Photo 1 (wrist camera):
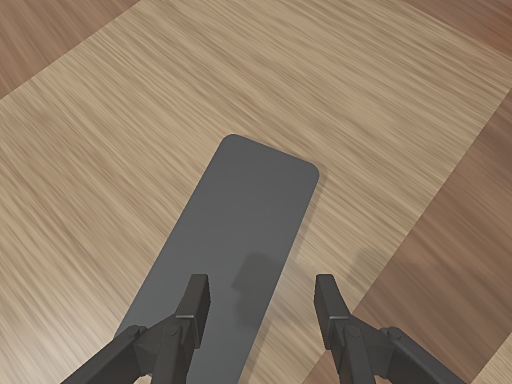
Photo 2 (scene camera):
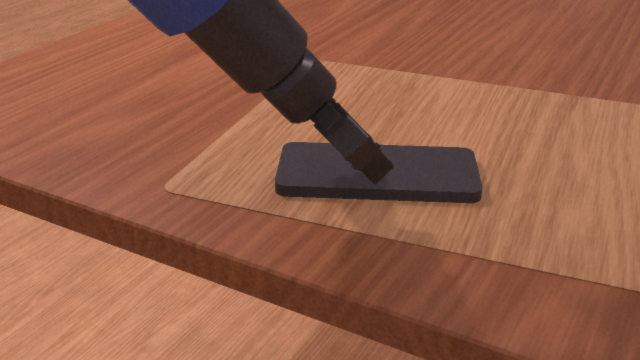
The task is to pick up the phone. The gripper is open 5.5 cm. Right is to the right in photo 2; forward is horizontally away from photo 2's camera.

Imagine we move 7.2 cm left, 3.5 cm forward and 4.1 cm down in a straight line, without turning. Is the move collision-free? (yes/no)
no
